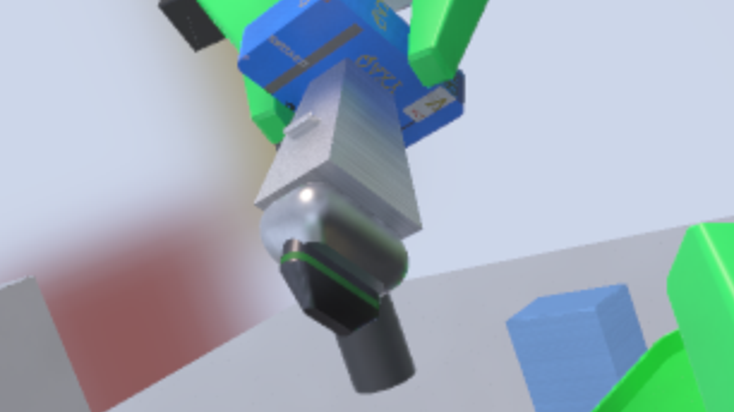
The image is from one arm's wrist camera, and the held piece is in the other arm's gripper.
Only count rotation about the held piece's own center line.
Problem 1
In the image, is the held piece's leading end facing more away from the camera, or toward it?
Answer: toward
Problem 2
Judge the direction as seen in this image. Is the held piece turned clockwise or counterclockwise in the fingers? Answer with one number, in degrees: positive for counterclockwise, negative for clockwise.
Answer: +14
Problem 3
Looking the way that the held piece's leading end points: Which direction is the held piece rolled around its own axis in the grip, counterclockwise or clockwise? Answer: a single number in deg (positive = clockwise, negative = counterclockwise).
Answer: +14
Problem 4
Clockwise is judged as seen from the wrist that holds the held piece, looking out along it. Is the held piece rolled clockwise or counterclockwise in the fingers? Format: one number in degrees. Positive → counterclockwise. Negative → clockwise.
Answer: -14
